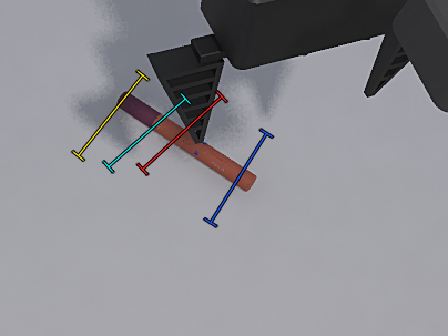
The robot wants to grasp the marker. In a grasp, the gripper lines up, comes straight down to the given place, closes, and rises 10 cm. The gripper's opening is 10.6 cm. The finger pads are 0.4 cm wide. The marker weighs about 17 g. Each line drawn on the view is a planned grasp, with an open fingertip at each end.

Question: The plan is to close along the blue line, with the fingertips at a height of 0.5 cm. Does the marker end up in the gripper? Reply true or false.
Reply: true
